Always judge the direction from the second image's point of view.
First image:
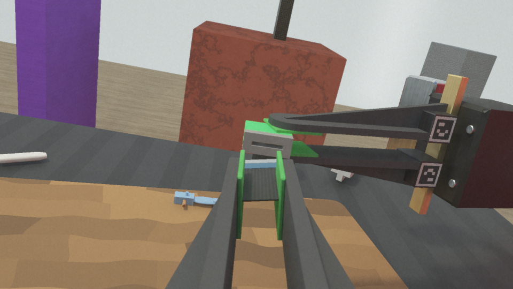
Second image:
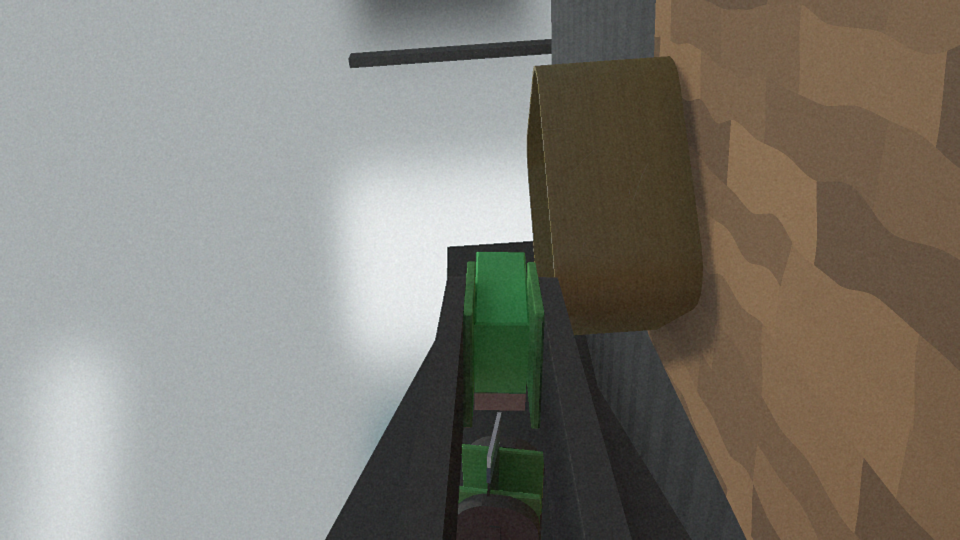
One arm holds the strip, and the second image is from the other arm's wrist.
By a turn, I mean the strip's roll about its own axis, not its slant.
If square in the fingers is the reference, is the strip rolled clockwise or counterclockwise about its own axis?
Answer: Clockwise

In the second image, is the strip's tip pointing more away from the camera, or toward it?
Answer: Toward

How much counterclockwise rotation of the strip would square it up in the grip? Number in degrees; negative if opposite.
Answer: 3.7
